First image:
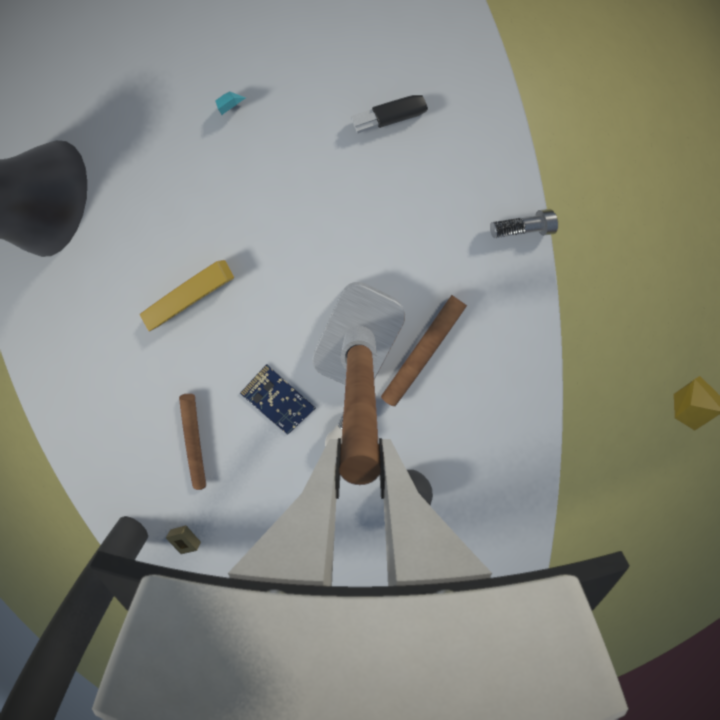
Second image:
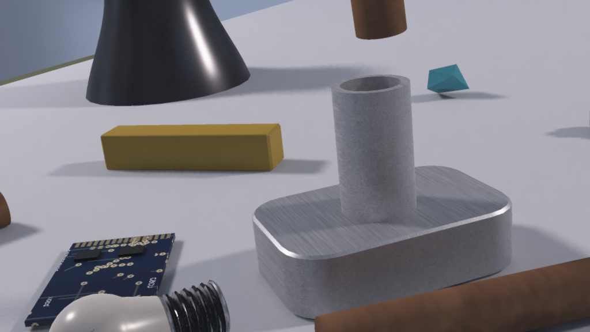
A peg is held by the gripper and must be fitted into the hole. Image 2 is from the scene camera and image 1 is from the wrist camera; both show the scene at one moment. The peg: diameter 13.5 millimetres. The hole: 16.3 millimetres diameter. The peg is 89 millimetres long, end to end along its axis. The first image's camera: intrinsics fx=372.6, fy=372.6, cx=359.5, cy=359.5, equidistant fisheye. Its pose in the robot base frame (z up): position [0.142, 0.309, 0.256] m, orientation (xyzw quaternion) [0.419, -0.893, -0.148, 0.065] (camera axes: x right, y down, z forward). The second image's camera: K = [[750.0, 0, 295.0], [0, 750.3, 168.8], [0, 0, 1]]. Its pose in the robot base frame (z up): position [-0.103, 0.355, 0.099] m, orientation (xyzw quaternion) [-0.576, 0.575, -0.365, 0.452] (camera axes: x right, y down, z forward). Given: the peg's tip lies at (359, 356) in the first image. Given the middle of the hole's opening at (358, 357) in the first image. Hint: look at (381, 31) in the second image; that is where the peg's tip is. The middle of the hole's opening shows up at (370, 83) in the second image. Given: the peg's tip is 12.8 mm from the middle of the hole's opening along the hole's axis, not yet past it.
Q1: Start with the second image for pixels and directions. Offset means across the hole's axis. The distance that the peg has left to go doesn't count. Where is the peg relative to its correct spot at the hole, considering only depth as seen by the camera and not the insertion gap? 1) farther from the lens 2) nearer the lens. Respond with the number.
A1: 1

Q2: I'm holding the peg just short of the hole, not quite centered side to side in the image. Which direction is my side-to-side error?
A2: Rightward.

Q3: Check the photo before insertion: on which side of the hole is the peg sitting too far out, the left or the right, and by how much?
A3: The right, 3.7 mm

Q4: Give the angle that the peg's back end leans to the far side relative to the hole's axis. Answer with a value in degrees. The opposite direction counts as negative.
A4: -6

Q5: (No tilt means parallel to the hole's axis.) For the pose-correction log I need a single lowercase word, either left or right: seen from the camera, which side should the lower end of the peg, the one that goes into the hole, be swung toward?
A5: left

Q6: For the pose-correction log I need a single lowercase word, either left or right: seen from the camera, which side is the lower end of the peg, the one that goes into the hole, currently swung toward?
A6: right
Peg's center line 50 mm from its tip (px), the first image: (359, 407)
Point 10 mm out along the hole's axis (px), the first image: (358, 363)
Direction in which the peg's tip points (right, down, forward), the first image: [0.00, -0.43, 0.90]
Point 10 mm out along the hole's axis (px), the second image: (367, 45)
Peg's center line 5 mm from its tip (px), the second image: (378, 13)
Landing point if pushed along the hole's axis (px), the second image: (384, 79)
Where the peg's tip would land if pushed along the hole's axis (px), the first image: (360, 349)
